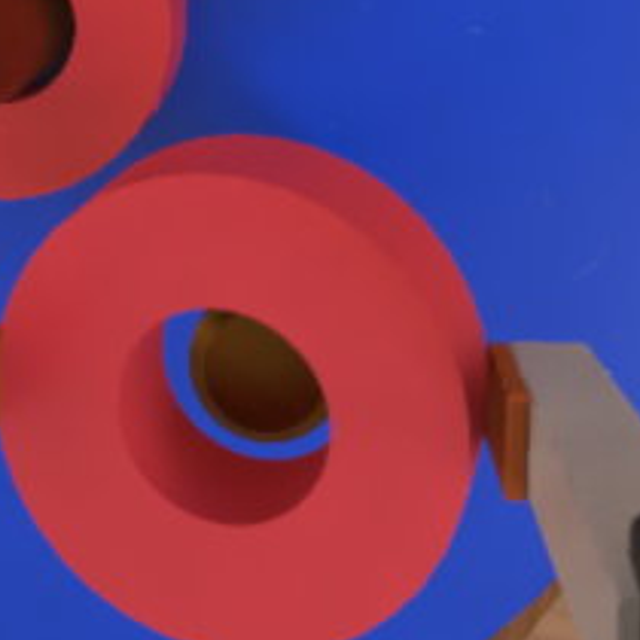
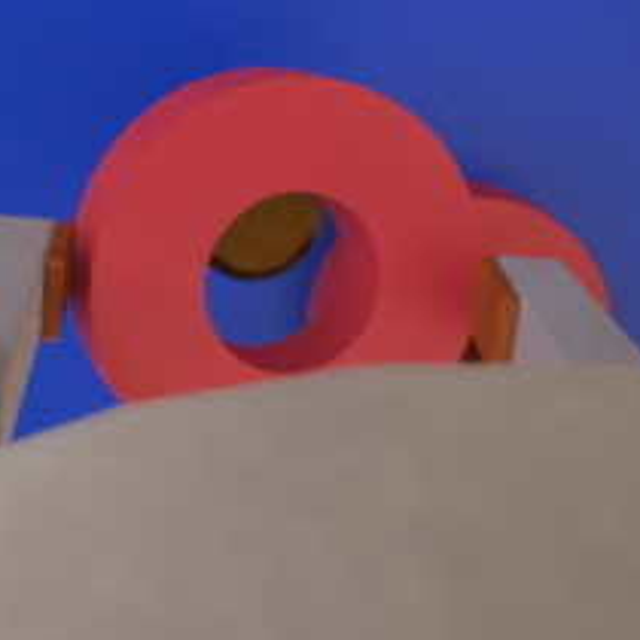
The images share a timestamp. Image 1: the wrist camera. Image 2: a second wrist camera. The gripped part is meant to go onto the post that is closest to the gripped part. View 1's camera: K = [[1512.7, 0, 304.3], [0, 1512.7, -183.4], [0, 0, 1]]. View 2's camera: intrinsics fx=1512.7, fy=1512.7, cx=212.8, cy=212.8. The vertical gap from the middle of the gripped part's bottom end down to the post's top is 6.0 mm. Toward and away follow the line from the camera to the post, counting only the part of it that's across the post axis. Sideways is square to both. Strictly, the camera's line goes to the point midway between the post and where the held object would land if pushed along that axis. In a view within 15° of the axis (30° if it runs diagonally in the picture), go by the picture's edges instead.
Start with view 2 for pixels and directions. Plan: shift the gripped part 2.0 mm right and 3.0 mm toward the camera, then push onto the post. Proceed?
No. Swing the gripped part's tail end 11° left, pivoting on its leading end. Then make that move, and slide it straight on.
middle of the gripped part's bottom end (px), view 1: (260, 359)
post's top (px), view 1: (265, 371)
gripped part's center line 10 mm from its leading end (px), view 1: (229, 405)
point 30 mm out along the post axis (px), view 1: (223, 507)
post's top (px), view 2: (256, 220)
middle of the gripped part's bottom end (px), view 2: (259, 261)
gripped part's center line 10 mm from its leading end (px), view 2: (286, 279)
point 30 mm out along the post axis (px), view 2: (295, 290)
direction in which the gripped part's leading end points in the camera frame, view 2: [-0.28, -0.17, 0.94]
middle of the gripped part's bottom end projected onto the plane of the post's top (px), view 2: (252, 248)
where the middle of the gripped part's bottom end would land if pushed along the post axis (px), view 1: (267, 337)
